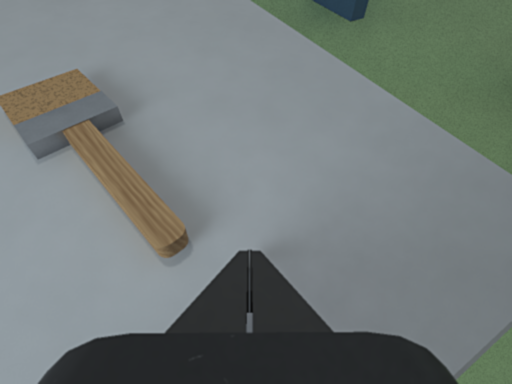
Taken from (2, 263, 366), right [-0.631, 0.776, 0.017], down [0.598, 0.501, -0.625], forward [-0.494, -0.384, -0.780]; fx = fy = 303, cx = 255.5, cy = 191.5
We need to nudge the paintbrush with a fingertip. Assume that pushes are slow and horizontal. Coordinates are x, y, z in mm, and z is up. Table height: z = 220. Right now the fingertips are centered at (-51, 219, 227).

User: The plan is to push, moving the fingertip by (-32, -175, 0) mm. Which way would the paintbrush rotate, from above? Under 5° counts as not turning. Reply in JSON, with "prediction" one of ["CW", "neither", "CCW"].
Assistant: {"prediction": "CCW"}
